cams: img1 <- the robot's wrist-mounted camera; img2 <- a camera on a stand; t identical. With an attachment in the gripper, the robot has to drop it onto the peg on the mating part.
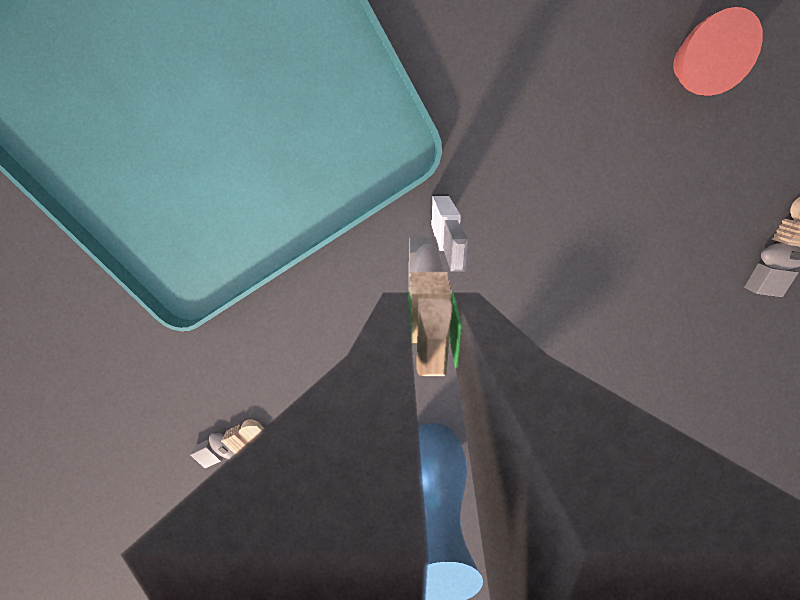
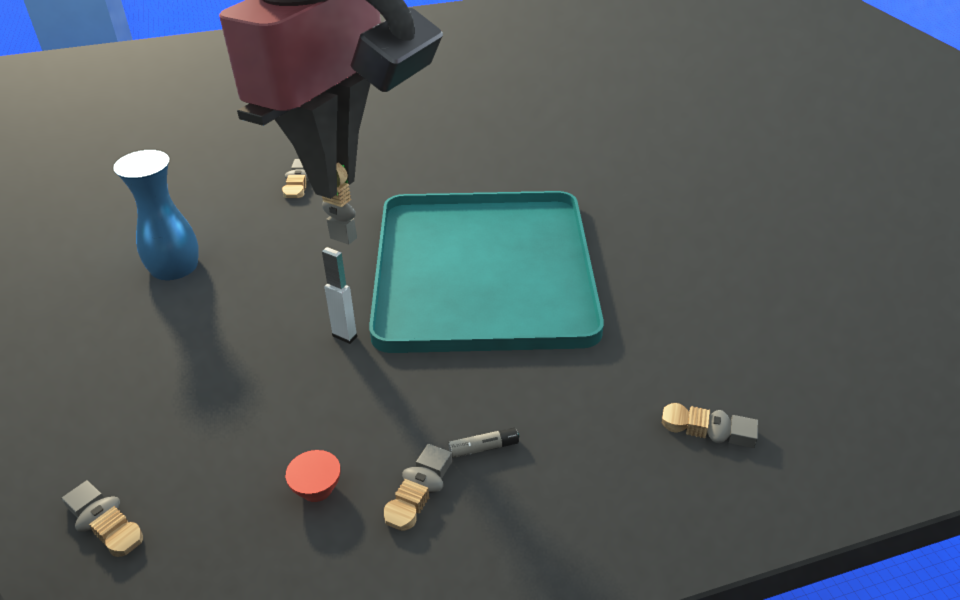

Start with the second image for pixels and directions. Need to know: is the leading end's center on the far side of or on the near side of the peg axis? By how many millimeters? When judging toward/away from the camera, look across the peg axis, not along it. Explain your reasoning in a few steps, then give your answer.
The second image: leading end at (343, 238), peg at (331, 250)
The first image: leading end at (422, 258), peg at (459, 256)
Let g be the gap along the axis, d the offset away from the second image's camera, and s the offset to the right in the second image
s ≈ 9.4 mm
In the second image it looks 7.1 mm out along the axis: 0.81 g + 0.58 d - 0.01 s = 7.1
In the first image it looks -12.6 mm across the axis (right is positive): -0.95 d - 0.31 s = -12.6
Solving: g = 1.6 mm, d = 10.2 mm
=> far side, 10.2 mm

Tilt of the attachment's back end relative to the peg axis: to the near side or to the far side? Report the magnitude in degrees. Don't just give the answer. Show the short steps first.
If it were straight, the attachment would be seen about 55° from end-on
It's seen about 57° from end-on
Its back end leans 57 - 55 = 2° to the far side, so its leading end points to the near side
=> far side, 2 deg

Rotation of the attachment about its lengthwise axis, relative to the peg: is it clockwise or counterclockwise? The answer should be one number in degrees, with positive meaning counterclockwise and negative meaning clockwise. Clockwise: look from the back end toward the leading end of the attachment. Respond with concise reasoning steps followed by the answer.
Across its leading end, its midline runs from (334, 235) to (353, 241)
Matched to the peg, that would run from (334, 235) to (353, 241)
So it's rolled about 0°
=> 0

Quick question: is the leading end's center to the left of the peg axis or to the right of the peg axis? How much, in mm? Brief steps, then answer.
Leading end at (343, 238), peg at (331, 250)
Gap along the axis ≈ 1.5 mm
Pushed straight on, it lands at (343, 240)
Its miss has a component of 14.0 px right
Scale that way ≈ 1.48 px/mm
Offset = 14.0 / 1.48 = 9.5 mm
=> right, 9.5 mm
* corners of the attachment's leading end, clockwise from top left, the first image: (409, 236), (436, 236), (434, 279), (408, 279)
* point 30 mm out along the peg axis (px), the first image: (474, 291)
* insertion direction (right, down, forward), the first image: [0.00, -0.44, 0.90]
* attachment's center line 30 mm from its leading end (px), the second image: (337, 200)
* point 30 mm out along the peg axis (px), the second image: (325, 213)
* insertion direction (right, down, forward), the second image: [0.01, 0.77, 0.64]
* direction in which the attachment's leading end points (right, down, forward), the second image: [0.04, 0.78, 0.62]
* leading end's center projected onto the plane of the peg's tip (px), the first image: (421, 257)

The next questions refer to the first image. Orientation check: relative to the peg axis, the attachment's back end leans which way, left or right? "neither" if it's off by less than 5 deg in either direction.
neither
